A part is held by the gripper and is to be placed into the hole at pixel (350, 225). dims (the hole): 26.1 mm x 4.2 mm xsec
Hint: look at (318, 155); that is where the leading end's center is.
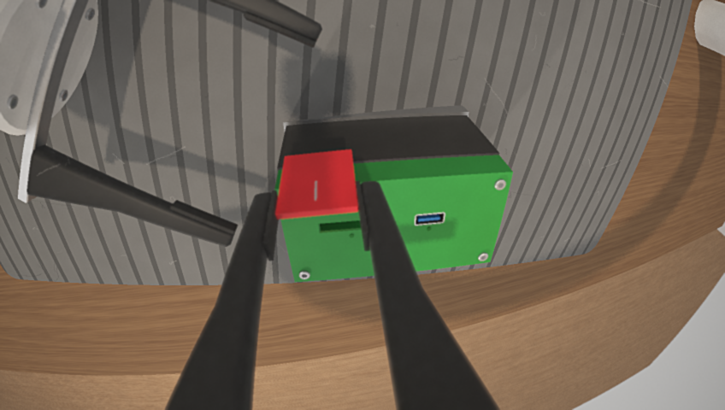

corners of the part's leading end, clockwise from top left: (284, 156), (351, 149), (351, 154), (285, 160)
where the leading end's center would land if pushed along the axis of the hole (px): (318, 152)
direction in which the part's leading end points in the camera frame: [-0.08, -0.64, 0.77]
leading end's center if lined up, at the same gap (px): (351, 228)
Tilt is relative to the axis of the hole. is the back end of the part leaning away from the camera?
yes
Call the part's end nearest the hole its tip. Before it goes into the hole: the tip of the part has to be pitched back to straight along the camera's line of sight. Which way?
Away from the lens
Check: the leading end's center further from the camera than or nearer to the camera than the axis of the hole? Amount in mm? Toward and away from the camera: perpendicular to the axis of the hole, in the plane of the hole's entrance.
35.4 mm nearer
